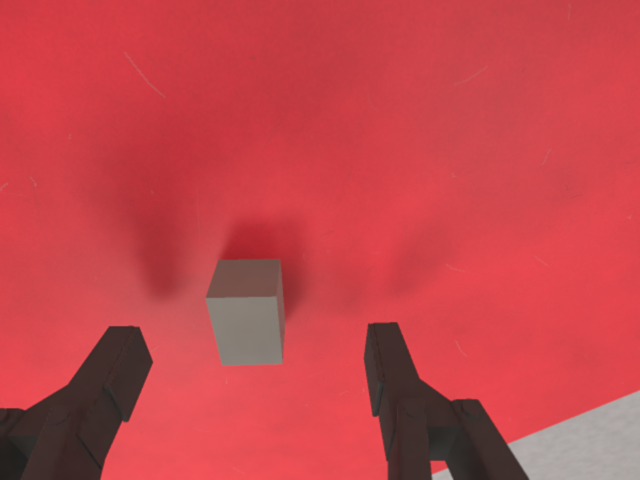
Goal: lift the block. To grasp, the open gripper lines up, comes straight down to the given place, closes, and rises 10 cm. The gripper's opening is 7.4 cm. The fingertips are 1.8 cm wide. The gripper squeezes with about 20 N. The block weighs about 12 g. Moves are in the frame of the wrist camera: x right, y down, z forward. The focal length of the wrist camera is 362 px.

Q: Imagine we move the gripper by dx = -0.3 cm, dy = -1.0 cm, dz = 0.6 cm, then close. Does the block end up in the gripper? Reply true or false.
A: true

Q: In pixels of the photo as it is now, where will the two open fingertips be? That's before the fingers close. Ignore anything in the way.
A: (145, 310) and (354, 308)

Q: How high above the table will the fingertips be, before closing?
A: 0.6 cm

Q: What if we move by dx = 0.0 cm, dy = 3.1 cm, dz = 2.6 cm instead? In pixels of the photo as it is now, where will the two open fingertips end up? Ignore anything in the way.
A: (177, 402) and (357, 398)

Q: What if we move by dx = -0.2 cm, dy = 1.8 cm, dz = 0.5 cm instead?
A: (147, 392) and (357, 388)

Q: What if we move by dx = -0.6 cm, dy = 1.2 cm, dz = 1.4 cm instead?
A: (148, 365) and (344, 361)

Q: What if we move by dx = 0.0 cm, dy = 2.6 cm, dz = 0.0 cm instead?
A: (147, 420) and (365, 415)

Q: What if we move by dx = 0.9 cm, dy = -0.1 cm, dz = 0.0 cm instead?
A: (174, 342) and (392, 339)
